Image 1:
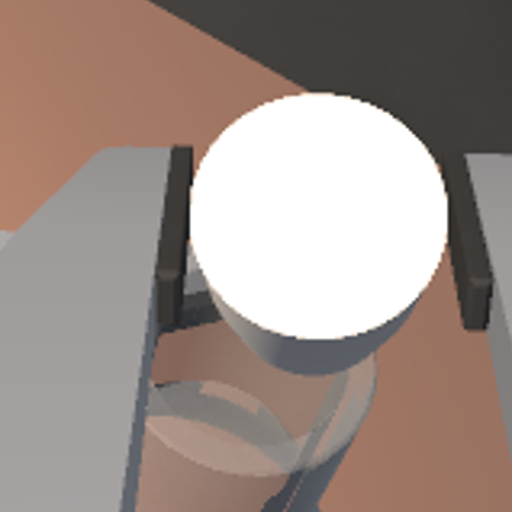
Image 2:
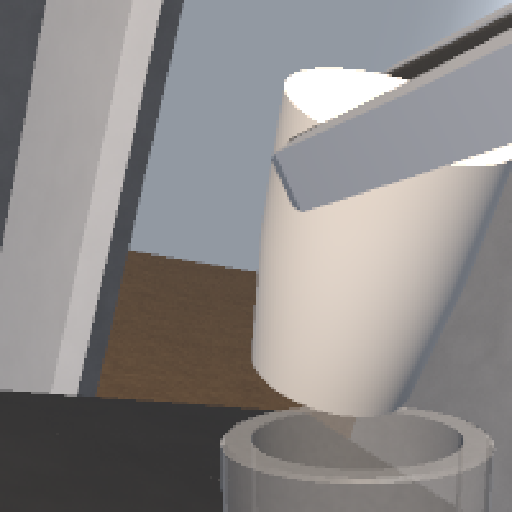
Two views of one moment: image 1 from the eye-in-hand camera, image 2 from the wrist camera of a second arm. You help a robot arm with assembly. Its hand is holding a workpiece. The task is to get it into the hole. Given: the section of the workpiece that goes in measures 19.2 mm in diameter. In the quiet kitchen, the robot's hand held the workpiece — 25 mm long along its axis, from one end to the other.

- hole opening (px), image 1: (248, 349)
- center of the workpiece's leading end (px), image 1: (312, 293)
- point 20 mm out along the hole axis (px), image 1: (292, 233)
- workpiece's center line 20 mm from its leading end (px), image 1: (316, 231)
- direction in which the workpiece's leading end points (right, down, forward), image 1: [0.02, 0.33, 0.94]
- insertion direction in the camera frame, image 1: [-0.19, 0.59, 0.79]
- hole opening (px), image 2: (357, 437)
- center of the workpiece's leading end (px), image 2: (331, 370)
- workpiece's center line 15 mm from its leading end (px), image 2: (372, 225)
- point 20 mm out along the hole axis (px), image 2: (361, 214)
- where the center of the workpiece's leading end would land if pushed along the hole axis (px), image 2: (331, 420)
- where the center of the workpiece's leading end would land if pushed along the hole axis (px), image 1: (301, 319)

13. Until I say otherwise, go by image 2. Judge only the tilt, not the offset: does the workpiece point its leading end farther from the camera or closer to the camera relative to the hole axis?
farther

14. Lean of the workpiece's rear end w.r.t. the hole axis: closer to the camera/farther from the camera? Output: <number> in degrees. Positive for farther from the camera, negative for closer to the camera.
-16.2

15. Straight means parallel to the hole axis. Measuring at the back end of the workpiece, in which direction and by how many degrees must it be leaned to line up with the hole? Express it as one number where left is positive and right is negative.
+13.5°

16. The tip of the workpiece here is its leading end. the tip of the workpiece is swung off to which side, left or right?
left

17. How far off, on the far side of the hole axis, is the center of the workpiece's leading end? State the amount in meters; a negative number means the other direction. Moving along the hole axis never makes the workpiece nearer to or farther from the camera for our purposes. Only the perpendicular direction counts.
+0.0061

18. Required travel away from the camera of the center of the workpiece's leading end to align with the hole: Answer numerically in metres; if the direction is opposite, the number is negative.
-0.0061

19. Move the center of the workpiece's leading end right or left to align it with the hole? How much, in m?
right, 0.0025 m

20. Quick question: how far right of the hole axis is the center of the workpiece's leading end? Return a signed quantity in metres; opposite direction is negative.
-0.0025
